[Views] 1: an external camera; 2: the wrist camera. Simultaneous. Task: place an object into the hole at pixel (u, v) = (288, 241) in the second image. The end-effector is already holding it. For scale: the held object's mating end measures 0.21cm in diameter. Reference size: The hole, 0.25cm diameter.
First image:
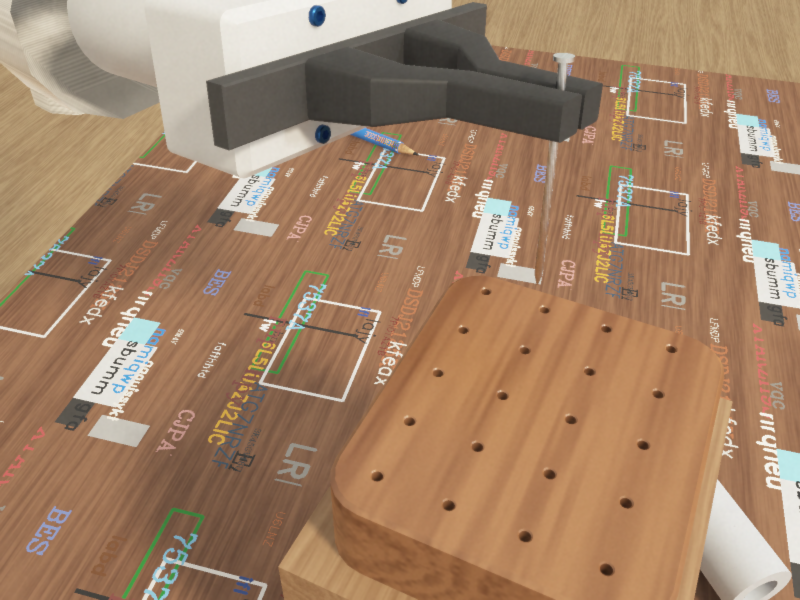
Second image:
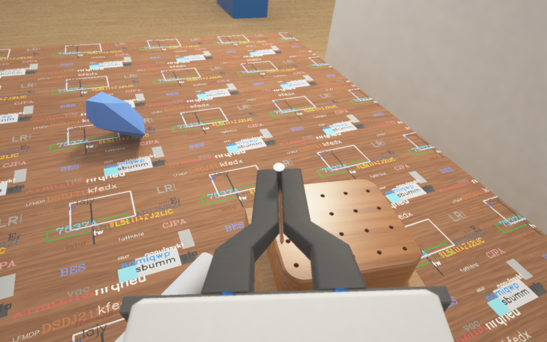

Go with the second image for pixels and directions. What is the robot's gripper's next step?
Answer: Tilt the object's back end 6° right and 7° away from the camera, pivoting on its tip. Move the object 3.0 mm right and 5.6 mm away from the camera. Then slide it straight in.
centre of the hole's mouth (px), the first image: (544, 309)
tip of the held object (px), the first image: (537, 284)
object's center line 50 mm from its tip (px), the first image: (559, 97)
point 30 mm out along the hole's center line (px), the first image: (562, 214)
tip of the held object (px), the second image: (281, 244)
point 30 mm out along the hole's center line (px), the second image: (294, 202)
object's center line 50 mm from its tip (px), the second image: (279, 181)
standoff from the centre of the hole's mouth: 3.0 mm
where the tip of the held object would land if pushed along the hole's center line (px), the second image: (281, 248)
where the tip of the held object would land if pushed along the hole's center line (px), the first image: (535, 293)
